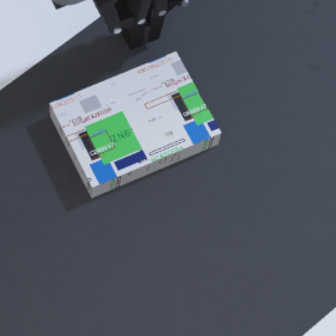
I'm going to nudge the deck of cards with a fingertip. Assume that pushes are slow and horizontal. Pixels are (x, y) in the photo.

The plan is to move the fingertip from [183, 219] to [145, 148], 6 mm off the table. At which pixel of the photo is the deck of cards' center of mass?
[134, 123]

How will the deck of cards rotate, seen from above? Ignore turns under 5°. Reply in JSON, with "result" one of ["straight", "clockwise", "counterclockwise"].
{"result": "straight"}
